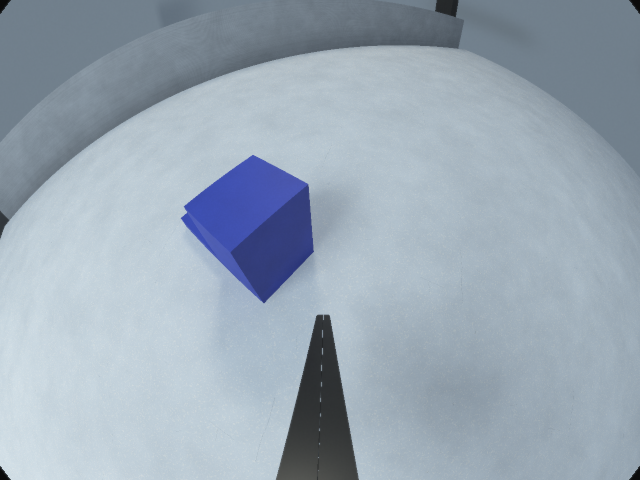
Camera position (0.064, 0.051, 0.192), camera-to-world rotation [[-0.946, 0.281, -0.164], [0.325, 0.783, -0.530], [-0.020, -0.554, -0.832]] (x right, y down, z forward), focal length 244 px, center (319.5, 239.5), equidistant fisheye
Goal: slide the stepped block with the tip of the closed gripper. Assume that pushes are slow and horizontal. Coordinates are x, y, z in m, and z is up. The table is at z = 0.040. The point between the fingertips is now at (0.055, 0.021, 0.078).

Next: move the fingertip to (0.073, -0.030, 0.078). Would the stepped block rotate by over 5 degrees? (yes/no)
no
